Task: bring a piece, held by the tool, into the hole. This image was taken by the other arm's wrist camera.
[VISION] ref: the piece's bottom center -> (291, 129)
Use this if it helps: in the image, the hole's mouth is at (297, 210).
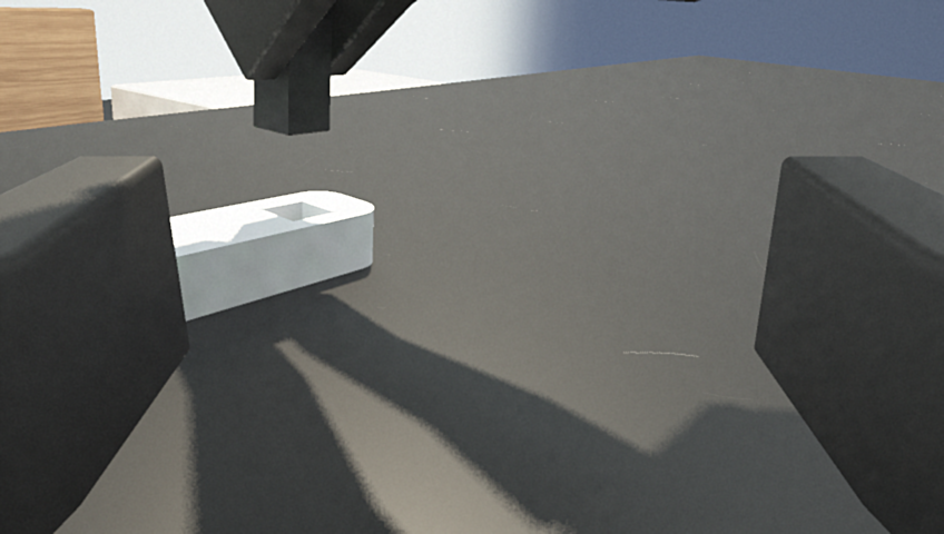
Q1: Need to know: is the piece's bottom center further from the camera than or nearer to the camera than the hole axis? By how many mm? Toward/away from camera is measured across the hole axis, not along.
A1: 0.2 mm nearer
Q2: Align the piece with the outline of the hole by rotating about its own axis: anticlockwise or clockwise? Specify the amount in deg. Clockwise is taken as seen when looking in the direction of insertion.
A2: 2° clockwise
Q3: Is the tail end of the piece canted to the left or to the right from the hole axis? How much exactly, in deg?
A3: 1° right
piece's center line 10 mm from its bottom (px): (292, 87)
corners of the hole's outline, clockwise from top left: (260, 209), (302, 200), (335, 212), (293, 221)
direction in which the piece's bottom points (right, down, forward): [-0.08, 0.94, 0.33]
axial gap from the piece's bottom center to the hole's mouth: 20.3 mm
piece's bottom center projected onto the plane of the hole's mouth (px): (292, 210)
